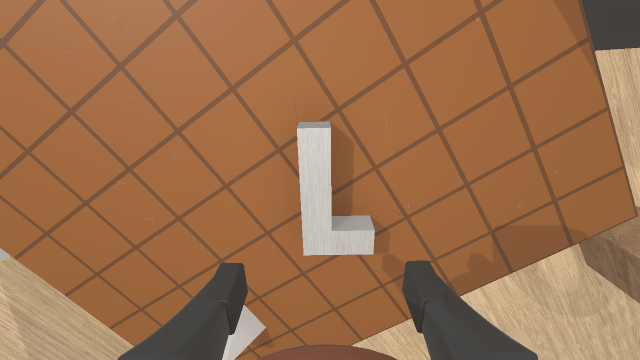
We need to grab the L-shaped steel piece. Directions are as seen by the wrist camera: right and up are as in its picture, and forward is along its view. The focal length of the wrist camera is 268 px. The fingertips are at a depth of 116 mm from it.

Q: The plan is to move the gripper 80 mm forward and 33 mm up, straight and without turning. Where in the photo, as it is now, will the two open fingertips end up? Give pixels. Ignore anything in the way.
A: (276, 193) and (369, 191)

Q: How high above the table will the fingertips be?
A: 37 mm

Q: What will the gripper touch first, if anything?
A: Nothing
